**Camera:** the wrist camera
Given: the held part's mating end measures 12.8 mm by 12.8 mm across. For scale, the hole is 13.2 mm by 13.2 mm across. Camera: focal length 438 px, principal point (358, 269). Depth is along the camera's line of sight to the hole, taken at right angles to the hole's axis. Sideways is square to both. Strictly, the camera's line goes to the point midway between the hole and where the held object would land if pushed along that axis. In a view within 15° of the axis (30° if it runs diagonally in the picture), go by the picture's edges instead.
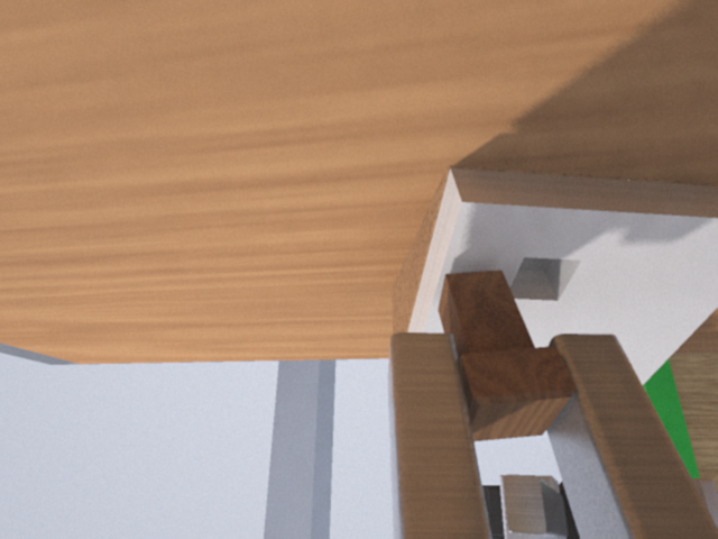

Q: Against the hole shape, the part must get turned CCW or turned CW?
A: CW
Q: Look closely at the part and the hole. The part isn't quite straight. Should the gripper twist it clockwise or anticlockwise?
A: clockwise
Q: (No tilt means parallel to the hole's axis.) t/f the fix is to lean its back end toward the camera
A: true
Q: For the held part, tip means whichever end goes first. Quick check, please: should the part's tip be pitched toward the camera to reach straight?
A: No
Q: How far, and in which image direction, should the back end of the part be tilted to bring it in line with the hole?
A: 1.8° to the left
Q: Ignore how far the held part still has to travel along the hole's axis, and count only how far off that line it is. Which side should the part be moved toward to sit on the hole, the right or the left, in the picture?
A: right
